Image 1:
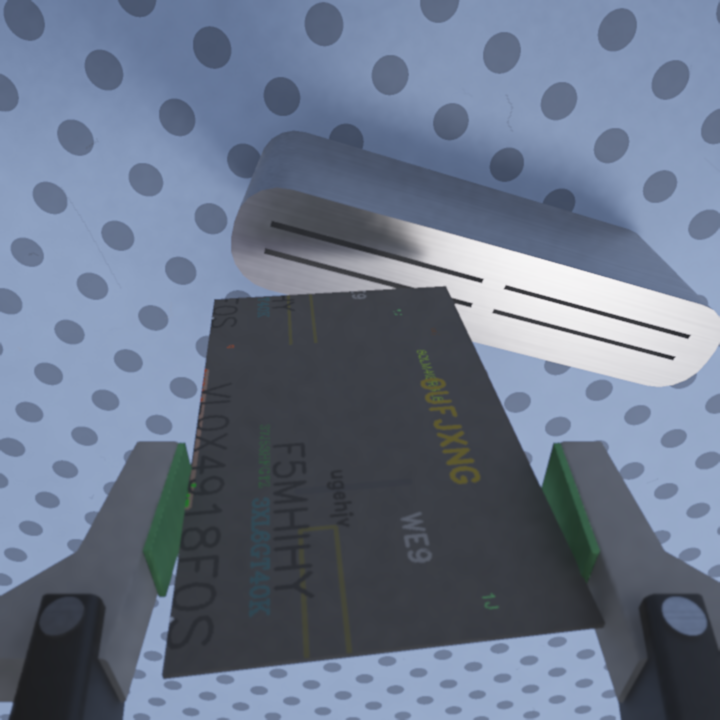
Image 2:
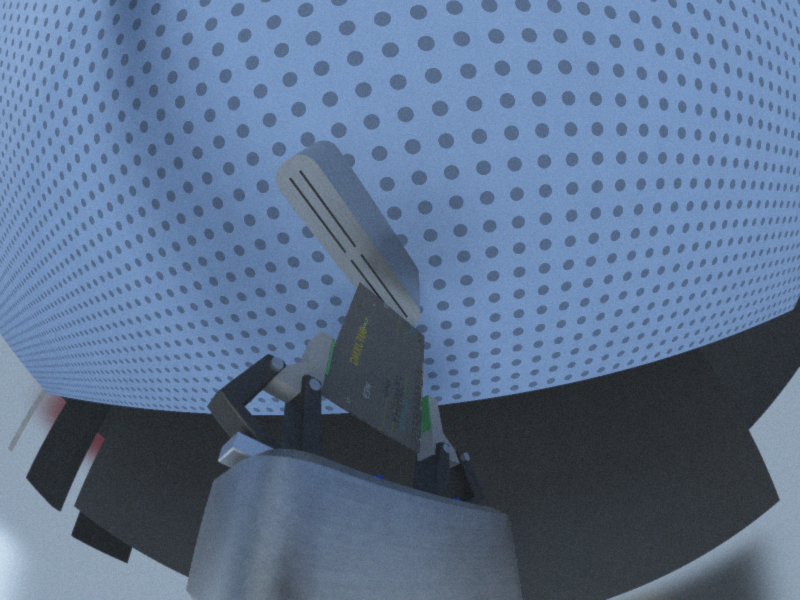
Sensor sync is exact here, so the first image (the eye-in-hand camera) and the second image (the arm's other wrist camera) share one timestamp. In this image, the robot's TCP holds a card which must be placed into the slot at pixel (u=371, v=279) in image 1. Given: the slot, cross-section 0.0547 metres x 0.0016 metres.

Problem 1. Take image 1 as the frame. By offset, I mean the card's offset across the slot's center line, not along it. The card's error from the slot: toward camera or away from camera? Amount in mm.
Toward camera, 2 mm.

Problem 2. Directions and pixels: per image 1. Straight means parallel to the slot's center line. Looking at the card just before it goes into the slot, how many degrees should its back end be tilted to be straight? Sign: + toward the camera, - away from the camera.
+2°

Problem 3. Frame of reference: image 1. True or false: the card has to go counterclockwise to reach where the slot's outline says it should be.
False.

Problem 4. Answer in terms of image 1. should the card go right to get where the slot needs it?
yes

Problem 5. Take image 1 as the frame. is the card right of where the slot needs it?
no

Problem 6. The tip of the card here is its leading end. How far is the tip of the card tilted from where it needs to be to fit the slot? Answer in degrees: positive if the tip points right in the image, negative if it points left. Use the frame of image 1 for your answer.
-6°

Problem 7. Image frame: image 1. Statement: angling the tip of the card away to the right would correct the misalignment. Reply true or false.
true
